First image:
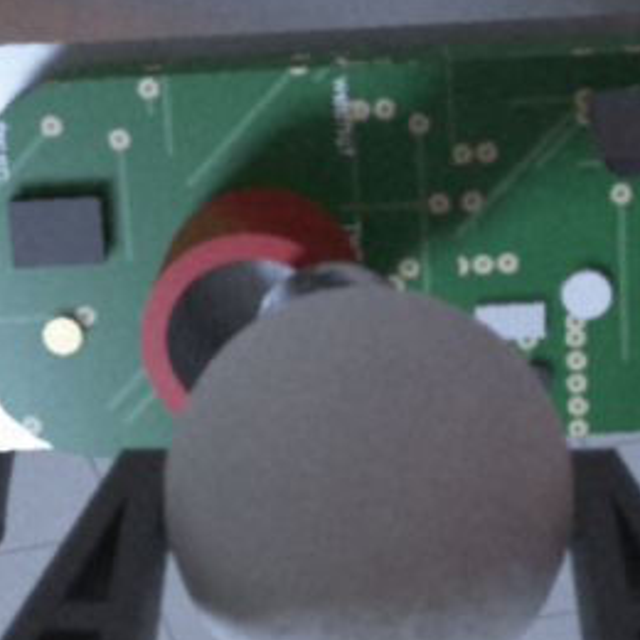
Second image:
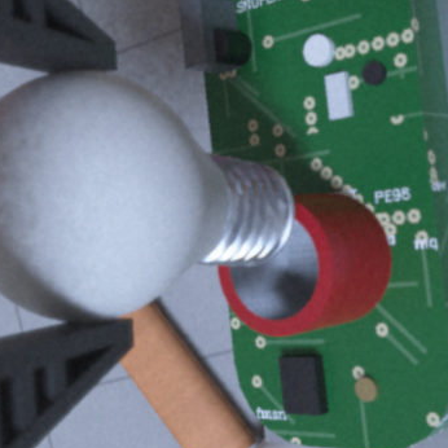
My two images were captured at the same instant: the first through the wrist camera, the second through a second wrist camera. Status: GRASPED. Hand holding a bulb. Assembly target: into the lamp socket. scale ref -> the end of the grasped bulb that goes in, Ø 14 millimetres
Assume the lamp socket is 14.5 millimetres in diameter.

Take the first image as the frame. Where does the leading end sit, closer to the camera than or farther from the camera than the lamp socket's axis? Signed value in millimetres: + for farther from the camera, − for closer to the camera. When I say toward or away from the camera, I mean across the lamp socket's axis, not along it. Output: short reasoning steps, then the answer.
The first image: leading end at (332, 338), lamp socket at (250, 341)
The second image: leading end at (253, 214), lamp socket at (272, 265)
Let g be the gap along the axis, d the offset away from the first image's camera, and s the offset to the right in the first image
s ≈ 6.8 mm
In the first image it looks -1.5 mm out along the axis: 0.34 g + 0.94 d - 0.06 s = -1.5
In the second image it looks 1.4 mm out along the axis: 0.59 g - 0.79 d - 0.18 s = 1.4
Solving: g = 1.9 mm, d = -1.9 mm
So: -1.9

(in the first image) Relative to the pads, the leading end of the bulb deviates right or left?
Left

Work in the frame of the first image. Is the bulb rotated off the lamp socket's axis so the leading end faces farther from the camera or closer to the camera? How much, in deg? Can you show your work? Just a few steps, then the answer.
If it were straight, the bulb would be seen about 20° from end-on
It's seen about 20° from end-on
Its back end leans 20 - 20 = 0°
So: 0°

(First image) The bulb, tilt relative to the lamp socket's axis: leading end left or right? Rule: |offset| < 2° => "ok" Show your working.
Leading end at (332, 338)
30 mm back along its center line: (368, 488)
If it were straight, that would be at (323, 490)
The difference has a component of 44.2 px right
At about 15.03 px/mm, that's 44.2 / 15.03 = 2.9 mm
Its back end leans asin(2.9 / 30) = 6° that way, so its leading end points left
So: Left
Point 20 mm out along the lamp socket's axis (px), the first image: (232, 433)
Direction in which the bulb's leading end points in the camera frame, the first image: [-0.10, -0.21, 0.97]
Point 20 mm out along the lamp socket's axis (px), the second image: (171, 278)
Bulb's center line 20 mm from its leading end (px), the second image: (149, 203)
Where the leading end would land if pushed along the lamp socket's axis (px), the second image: (262, 213)
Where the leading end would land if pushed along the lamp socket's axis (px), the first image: (333, 330)
